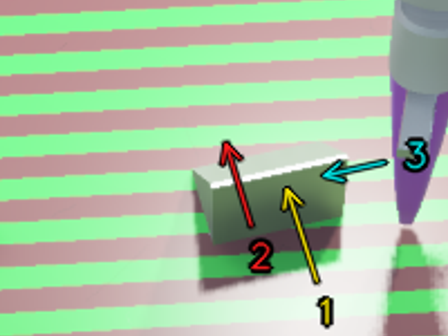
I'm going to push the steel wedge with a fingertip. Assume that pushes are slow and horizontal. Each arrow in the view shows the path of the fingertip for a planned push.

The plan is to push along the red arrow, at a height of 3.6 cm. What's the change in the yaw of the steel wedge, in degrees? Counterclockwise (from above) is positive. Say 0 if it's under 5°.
-43
